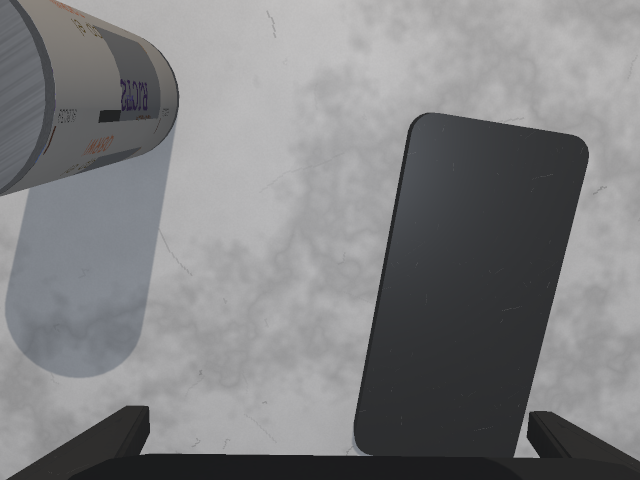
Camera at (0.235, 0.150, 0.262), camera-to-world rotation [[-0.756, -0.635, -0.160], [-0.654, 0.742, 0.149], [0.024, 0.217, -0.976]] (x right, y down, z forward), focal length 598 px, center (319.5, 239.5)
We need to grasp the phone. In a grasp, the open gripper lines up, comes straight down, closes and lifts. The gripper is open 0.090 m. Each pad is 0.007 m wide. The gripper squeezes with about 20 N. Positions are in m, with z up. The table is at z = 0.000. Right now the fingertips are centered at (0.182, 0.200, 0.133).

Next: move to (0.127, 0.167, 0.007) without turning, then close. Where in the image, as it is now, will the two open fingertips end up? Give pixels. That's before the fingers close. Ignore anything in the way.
(364, 297) and (562, 300)

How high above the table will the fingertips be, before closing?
0.007 m

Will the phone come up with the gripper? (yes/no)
yes
